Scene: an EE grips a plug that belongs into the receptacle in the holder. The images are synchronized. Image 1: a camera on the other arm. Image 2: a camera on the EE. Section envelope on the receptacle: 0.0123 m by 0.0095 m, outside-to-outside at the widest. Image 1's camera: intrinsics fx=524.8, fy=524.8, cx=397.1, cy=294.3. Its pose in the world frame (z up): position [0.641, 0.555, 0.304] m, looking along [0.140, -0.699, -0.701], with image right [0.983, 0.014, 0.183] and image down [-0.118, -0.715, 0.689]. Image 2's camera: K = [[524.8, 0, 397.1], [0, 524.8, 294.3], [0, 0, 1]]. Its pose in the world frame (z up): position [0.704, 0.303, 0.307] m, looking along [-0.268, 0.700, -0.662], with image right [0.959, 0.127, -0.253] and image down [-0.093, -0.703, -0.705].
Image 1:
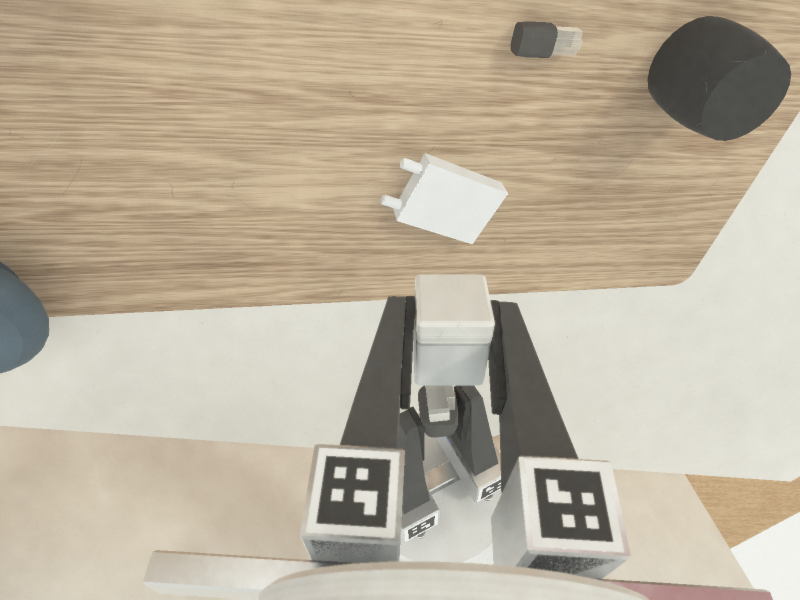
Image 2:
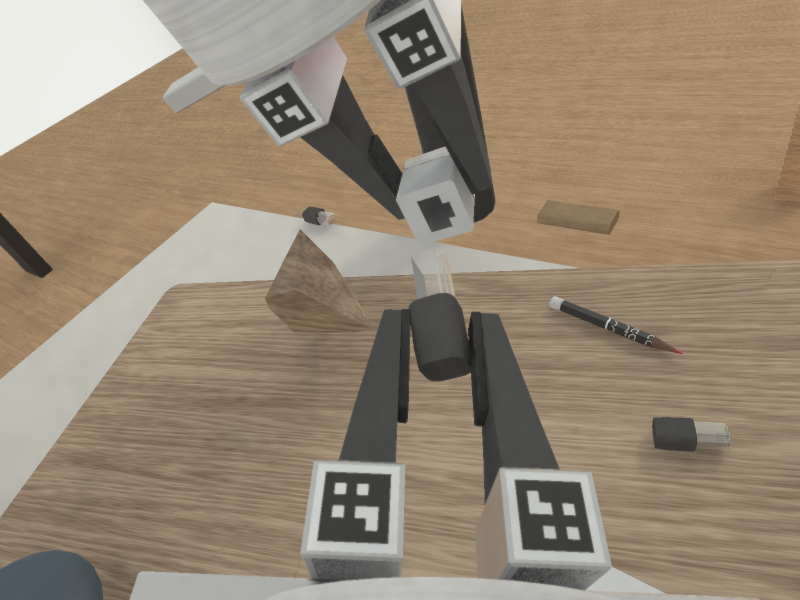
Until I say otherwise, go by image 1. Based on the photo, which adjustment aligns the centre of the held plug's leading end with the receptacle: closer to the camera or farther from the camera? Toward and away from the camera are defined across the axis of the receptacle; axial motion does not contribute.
closer
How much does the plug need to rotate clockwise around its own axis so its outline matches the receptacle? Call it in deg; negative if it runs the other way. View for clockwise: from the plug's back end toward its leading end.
-4
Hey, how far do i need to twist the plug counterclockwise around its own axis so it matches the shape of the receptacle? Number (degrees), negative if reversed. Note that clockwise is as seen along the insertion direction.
4
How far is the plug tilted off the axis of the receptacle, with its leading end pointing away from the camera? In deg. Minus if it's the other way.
-21
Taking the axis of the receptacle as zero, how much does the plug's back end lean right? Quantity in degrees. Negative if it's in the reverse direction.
3
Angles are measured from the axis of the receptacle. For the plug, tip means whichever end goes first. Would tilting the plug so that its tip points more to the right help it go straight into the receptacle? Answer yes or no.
yes
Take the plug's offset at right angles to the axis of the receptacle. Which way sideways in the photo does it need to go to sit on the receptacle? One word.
right
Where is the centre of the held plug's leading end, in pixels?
(436, 391)
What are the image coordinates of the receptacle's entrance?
(446, 357)
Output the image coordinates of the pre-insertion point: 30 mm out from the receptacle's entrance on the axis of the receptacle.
(440, 418)
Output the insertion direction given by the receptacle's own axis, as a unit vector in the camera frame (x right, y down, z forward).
[0.01, -0.74, -0.68]
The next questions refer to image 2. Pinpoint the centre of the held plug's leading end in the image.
(428, 262)
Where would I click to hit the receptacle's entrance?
(434, 214)
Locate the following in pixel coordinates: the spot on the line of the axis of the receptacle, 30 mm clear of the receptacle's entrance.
(425, 277)
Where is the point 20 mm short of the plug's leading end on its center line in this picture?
(438, 323)
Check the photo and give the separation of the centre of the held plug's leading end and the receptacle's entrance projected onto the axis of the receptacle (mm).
19.8
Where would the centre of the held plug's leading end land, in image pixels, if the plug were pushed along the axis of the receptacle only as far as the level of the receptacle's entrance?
(434, 223)
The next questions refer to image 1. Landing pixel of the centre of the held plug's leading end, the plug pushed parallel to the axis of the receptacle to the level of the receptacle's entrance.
(440, 349)
